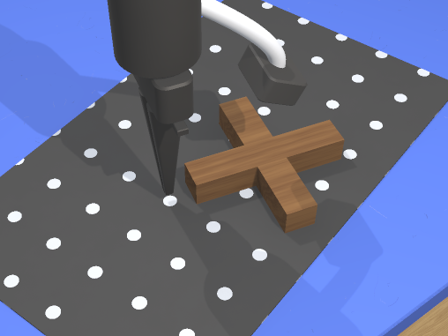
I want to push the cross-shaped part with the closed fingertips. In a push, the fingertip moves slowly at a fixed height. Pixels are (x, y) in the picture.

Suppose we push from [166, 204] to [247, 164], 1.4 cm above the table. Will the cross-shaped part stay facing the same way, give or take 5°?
Yes.
